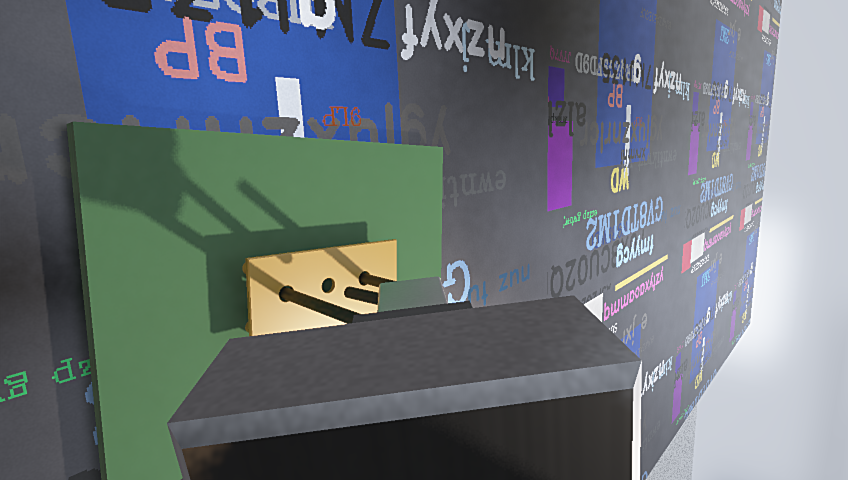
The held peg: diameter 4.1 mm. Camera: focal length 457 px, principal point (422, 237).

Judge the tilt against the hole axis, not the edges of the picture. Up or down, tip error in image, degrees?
Down 3.0°
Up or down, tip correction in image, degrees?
Up 3.0°
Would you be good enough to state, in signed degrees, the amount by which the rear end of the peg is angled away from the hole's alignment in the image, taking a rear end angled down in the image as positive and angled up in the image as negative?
-3.0°
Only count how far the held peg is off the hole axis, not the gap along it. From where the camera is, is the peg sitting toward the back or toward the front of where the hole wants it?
front
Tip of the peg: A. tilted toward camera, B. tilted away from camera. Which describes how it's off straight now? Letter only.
A
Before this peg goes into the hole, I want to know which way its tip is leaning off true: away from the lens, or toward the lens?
Toward the lens
